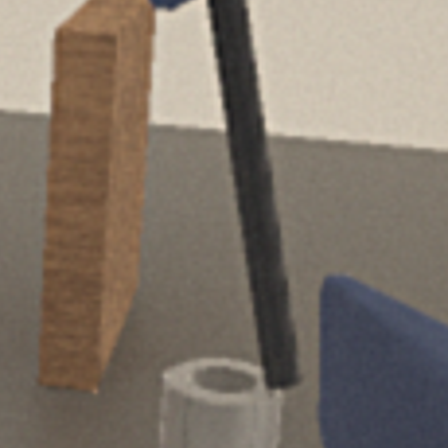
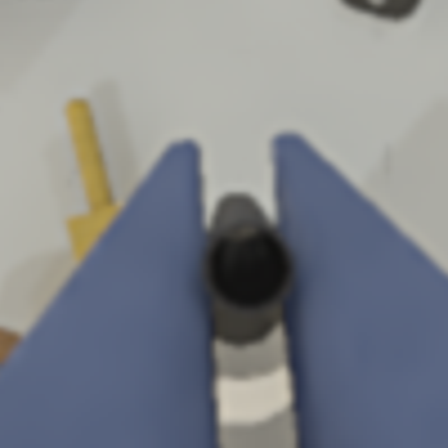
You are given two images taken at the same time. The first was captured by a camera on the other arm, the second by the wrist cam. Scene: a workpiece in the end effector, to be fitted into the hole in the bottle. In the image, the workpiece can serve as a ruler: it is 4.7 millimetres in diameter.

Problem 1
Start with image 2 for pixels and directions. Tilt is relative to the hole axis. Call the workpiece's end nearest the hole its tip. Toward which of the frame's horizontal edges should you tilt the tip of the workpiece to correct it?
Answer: Toward the bottom edge

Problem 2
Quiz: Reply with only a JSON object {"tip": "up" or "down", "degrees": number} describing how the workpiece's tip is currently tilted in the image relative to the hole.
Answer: {"tip": "up", "degrees": 14}

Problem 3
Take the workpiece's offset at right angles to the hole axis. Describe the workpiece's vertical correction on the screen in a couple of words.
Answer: Move it down

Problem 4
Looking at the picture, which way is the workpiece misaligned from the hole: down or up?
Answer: Up
